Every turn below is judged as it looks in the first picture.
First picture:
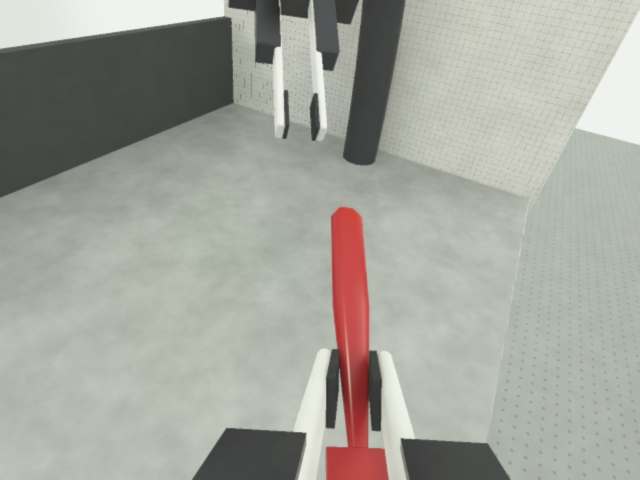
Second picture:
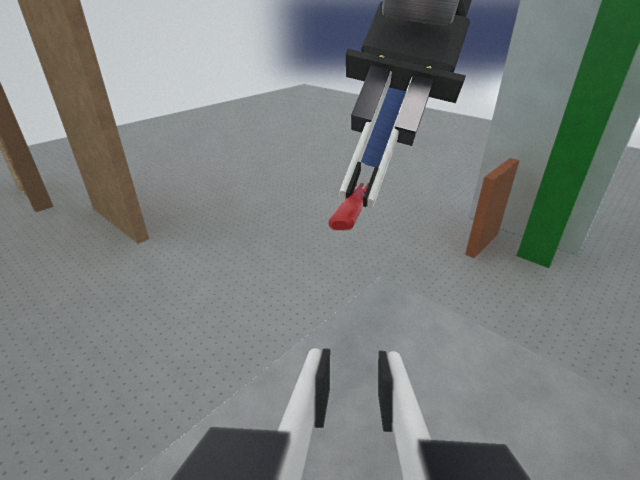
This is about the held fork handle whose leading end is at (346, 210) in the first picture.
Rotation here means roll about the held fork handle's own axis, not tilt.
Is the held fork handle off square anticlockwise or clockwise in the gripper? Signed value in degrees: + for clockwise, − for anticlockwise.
15
